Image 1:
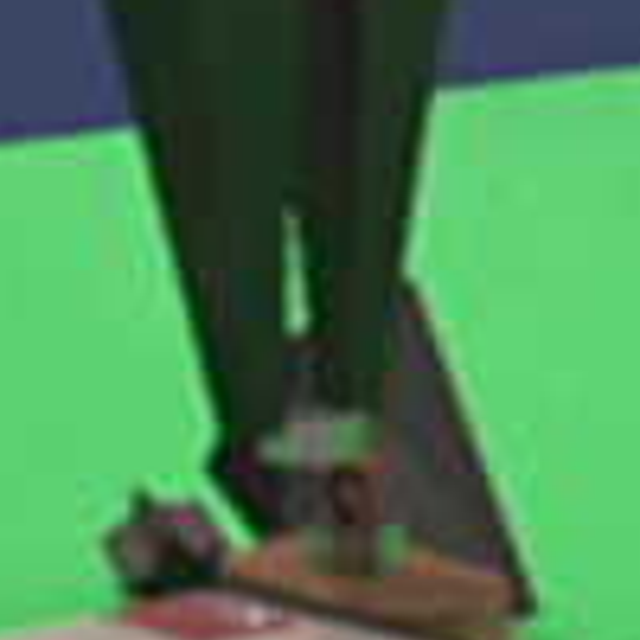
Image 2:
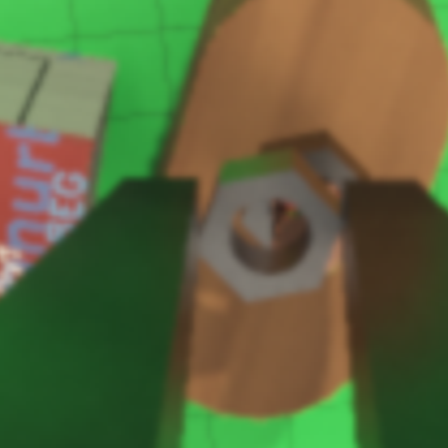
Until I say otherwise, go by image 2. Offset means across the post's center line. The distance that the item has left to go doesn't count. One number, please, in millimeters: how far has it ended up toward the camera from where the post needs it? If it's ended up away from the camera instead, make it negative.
+3.0 mm
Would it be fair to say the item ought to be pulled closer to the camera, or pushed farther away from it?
pushed
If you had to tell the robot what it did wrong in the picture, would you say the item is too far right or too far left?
I'd say it's too far left.
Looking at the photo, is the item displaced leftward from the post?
Yes
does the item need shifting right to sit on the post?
yes
